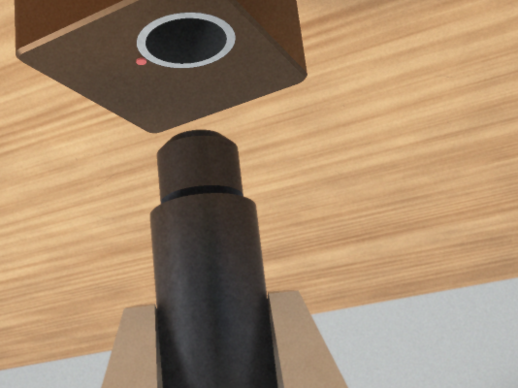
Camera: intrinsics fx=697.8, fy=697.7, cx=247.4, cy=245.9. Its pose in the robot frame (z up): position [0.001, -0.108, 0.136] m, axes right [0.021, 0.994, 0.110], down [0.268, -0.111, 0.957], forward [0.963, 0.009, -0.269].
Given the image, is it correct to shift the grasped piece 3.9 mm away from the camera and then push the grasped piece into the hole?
Not yet. That move goes the wrong way. Shift the grasped piece 3.9 mm towards the camera. Then slide it straight in.
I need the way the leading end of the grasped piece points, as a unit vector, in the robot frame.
[0.00, 0.00, -1.00]
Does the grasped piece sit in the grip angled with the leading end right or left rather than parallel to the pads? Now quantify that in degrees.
0°
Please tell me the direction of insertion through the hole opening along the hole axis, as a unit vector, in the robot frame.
[0.00, 0.00, -1.00]
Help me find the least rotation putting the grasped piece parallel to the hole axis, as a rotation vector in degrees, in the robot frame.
[0, 0, 0]
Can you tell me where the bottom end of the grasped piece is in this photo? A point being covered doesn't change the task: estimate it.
(196, 142)
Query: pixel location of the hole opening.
(186, 41)
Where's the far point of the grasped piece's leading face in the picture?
(197, 153)
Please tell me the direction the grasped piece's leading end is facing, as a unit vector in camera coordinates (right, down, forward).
[-0.11, -0.96, 0.27]
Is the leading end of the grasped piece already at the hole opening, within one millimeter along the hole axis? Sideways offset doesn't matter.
no
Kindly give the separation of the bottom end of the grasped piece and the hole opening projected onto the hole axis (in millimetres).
19.0 mm
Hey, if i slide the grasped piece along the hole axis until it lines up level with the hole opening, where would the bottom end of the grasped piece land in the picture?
(187, 52)
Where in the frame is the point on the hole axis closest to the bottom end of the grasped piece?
(195, 133)
